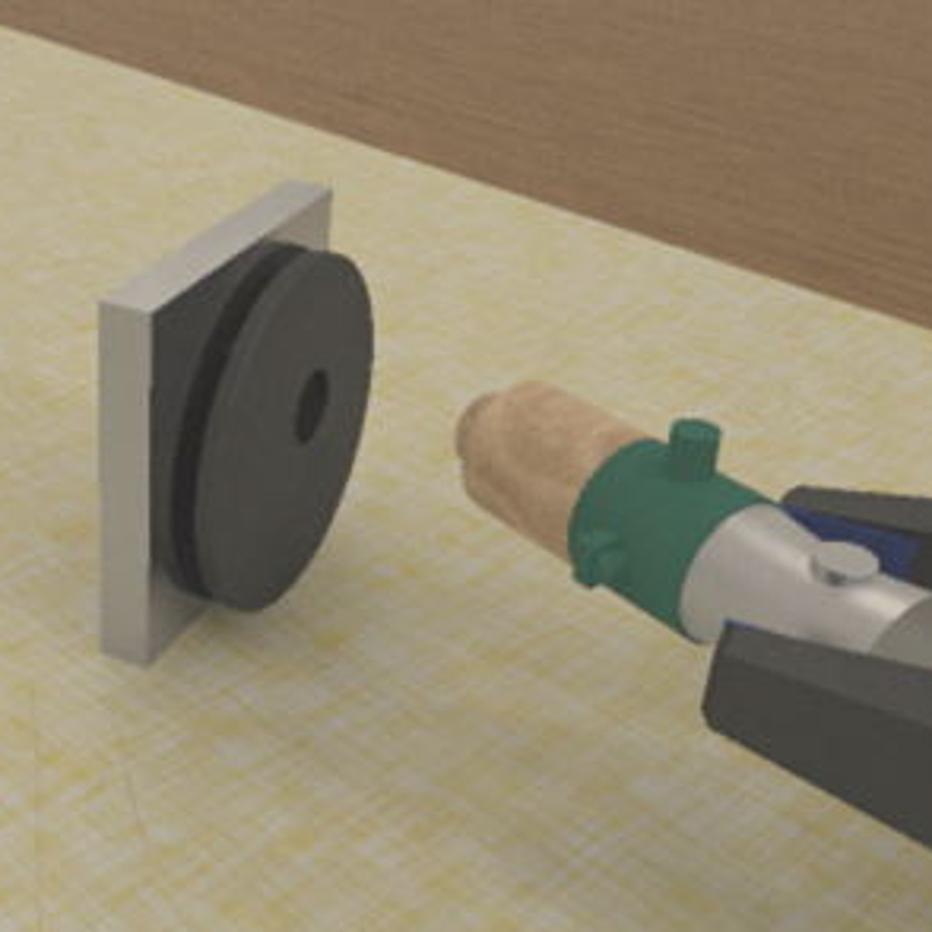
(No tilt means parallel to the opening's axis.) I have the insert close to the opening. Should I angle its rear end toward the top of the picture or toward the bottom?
Top
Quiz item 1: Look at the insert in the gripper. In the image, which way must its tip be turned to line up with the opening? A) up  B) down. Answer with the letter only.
B
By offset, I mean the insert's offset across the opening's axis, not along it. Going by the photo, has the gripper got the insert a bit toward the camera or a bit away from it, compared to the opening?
A bit toward the camera, 3 mm.
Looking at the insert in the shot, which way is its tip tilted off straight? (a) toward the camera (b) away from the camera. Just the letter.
b
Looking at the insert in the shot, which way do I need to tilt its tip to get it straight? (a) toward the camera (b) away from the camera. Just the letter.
a
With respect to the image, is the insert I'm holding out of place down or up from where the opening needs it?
up
